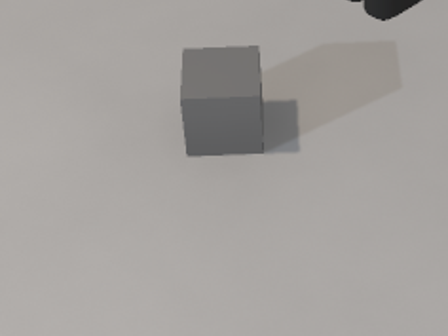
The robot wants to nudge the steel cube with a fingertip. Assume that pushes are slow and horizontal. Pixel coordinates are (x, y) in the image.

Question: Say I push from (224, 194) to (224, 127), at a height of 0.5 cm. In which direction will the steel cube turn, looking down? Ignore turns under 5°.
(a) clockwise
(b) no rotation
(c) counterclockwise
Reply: b
